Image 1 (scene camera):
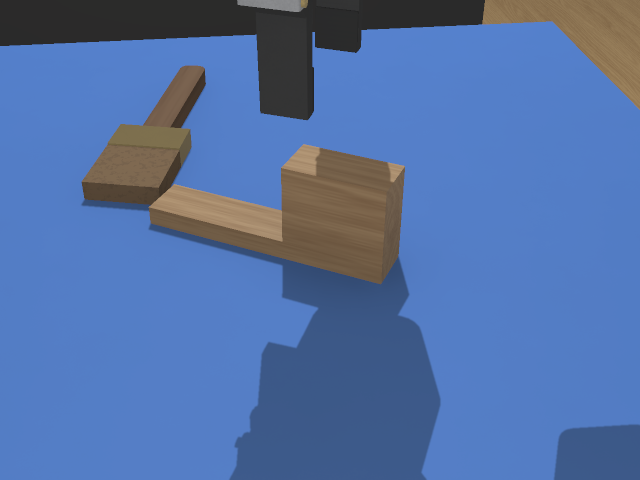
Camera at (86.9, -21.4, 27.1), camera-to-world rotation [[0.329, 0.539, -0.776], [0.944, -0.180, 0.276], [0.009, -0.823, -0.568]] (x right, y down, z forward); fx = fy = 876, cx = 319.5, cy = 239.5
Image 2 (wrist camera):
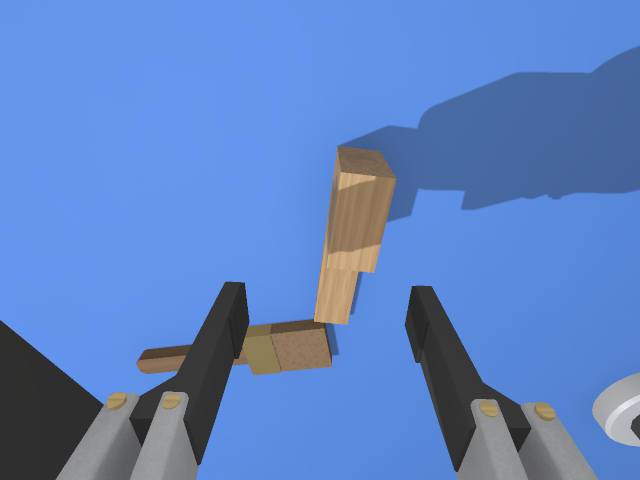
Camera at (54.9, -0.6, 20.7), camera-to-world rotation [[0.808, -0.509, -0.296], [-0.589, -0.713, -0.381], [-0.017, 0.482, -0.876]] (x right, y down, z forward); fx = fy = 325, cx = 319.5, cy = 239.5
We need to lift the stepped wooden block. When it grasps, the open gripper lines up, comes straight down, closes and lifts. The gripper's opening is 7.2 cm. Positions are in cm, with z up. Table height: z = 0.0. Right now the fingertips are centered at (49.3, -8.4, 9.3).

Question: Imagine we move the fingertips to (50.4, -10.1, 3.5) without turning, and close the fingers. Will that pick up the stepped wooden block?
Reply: Yes.

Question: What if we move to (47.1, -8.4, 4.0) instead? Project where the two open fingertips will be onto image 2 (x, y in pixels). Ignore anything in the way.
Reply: (239, 263) and (356, 265)

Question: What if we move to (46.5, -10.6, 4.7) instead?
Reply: (253, 297) and (368, 300)

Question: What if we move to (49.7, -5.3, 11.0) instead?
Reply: (186, 274) and (385, 278)

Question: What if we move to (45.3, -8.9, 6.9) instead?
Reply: (208, 312) and (338, 315)
